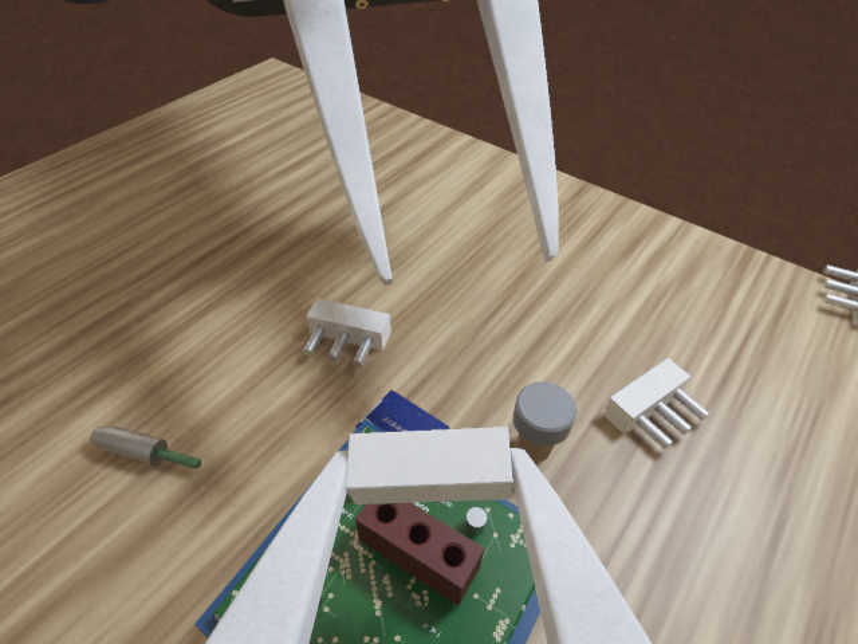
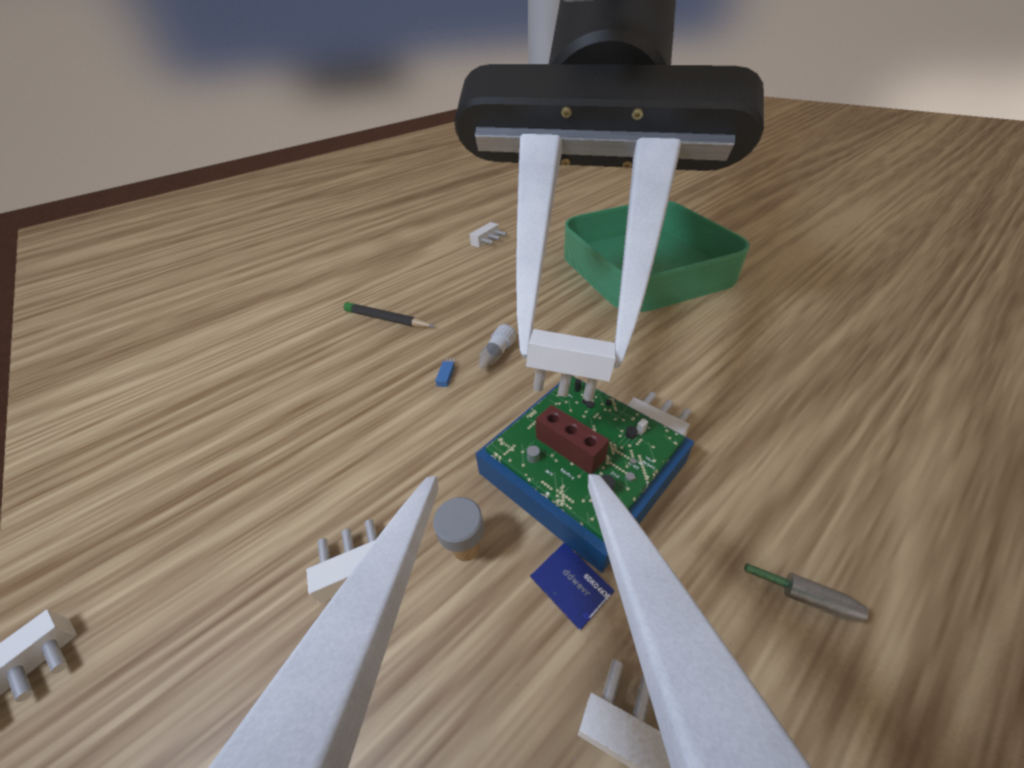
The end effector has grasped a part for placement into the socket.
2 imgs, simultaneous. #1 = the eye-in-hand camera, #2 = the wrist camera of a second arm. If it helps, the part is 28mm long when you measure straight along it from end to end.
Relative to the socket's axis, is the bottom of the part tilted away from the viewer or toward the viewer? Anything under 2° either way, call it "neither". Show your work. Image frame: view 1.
Bottom at (438, 494)
20 mm back along its center line: (430, 468)
If it were straight, that would be at (440, 456)
The difference has a component of 12.0 px toward the viewer
At about 3.79 px/mm, that's 12.0 / 3.79 = 3.2 mm
Its back end leans asin(3.2 / 20) = 9° that way, so its bottom points away from the viewer
Final answer: away
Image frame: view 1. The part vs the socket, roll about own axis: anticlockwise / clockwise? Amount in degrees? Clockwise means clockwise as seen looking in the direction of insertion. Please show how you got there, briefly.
Across its bottom, its midline runs from (385, 496) to (491, 492)
Matched to the socket, that would run from (394, 468) to (485, 521)
So it's rolled about 32° anticlockwise
Final answer: anticlockwise, 32°
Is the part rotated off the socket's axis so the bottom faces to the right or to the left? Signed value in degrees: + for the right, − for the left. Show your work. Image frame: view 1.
Bottom at (438, 494)
20 mm back along its center line: (430, 468)
If it were straight, that would be at (440, 456)
The difference has a component of 9.0 px to the left
At about 4.2 px/mm, that's 9.0 / 4.2 = 2.1 mm
Its back end leans asin(2.1 / 20) = 6° that way, so its bottom points to the right
Final answer: 6
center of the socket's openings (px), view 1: (418, 533)
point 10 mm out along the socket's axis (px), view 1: (418, 519)
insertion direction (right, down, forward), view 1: [-0.01, 0.67, 0.74]
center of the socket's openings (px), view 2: (571, 428)
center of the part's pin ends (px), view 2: (562, 393)
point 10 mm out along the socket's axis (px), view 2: (572, 415)
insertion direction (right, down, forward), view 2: [0.05, 0.72, 0.69]
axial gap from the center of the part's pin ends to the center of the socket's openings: 25.4 mm
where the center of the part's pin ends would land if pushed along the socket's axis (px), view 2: (561, 428)
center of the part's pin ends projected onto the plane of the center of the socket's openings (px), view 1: (435, 532)
